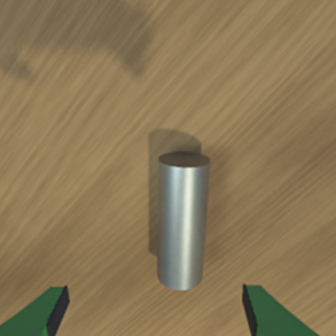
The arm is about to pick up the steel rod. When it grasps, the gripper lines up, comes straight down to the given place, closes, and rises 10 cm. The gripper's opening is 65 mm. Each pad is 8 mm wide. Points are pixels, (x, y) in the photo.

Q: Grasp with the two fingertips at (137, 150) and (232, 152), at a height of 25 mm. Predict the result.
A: The fingers miss it, and close on air.
